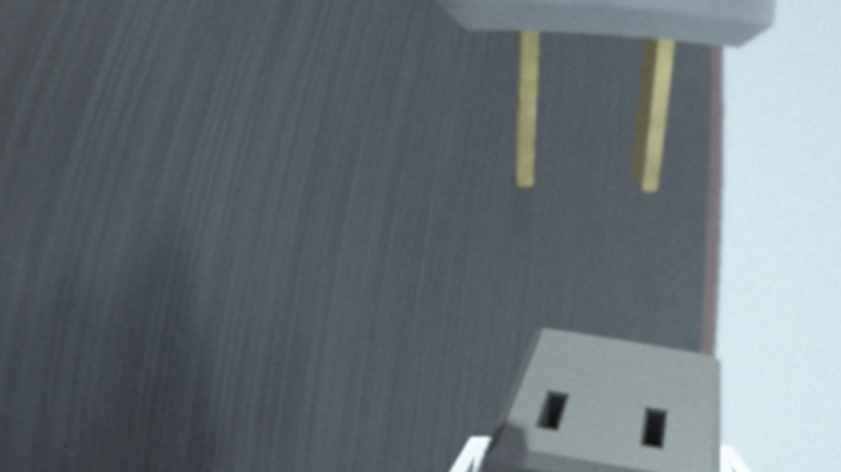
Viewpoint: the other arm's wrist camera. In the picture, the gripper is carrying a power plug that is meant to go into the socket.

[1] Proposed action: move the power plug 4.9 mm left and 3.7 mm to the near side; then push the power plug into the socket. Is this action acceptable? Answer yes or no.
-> No. That move goes the wrong way. Turn the power plug 16 degrees clockwise, as seen from its rear end. Shift the power plug 4.9 mm right and 3.7 mm to the near side. Then push it straight in.
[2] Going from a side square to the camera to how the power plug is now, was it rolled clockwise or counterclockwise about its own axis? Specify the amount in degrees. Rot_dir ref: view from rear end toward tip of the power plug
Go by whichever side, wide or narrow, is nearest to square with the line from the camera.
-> Counterclockwise, 8 degrees
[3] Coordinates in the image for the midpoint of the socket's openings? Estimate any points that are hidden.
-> (603, 418)
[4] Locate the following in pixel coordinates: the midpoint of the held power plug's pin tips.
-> (584, 180)
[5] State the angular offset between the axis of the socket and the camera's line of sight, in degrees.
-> 51 degrees
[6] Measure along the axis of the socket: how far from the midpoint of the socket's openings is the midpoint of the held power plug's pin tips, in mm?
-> 28.7 mm
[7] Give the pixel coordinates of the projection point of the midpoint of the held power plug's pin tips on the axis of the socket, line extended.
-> (630, 196)
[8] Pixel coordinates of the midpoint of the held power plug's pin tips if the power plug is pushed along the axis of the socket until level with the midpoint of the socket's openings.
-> (566, 395)
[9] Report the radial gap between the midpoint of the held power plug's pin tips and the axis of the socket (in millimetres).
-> 6.2 mm
